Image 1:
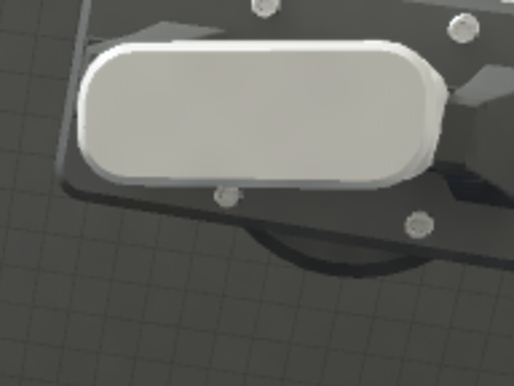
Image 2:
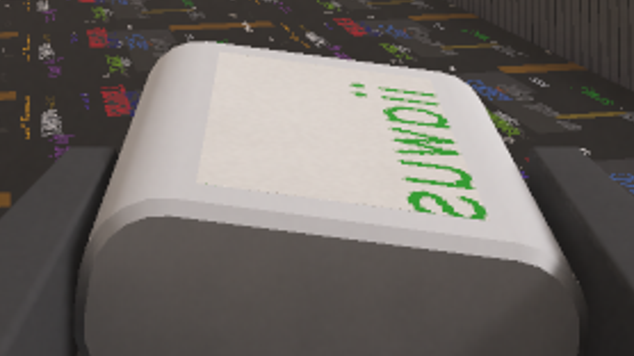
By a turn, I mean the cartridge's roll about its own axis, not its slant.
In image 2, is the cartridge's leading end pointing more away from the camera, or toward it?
away
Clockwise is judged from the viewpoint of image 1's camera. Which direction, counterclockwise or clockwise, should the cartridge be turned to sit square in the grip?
clockwise
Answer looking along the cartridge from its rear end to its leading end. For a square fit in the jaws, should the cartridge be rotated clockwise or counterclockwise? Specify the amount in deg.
counterclockwise, 8°
